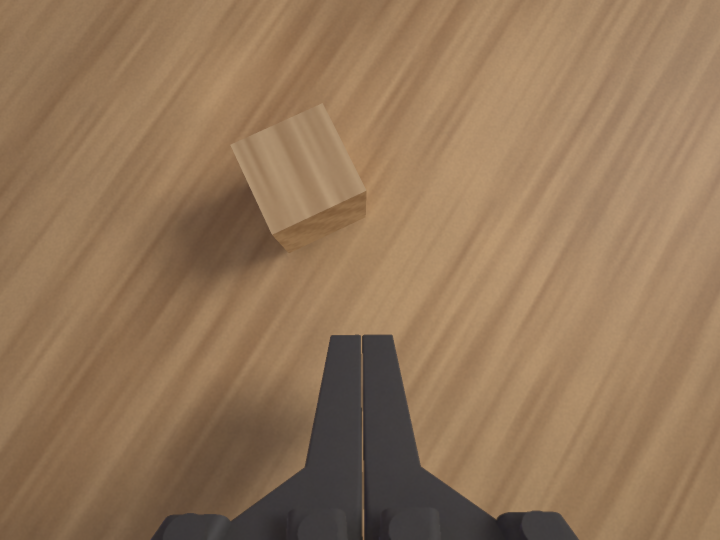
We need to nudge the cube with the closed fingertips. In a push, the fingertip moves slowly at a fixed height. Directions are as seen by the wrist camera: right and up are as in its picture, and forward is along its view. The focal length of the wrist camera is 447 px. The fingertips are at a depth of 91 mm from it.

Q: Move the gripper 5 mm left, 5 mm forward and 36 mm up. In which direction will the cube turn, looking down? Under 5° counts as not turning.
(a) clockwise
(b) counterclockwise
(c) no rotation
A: b

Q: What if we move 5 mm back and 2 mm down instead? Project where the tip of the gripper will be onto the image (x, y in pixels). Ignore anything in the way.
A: (361, 385)
